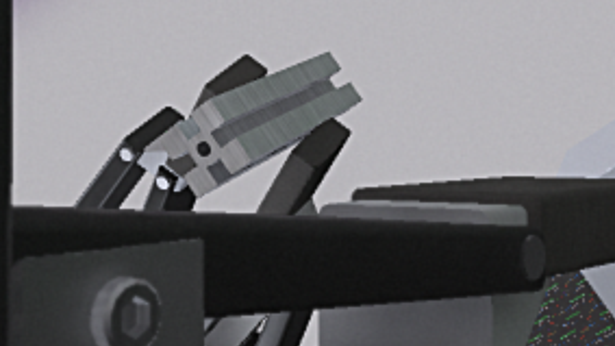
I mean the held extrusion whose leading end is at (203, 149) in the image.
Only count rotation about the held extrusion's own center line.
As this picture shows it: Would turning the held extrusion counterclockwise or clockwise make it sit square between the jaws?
Counterclockwise

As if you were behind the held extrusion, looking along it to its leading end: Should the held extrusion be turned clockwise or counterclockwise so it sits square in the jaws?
Clockwise

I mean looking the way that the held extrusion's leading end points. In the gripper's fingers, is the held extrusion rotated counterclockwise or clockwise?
Counterclockwise
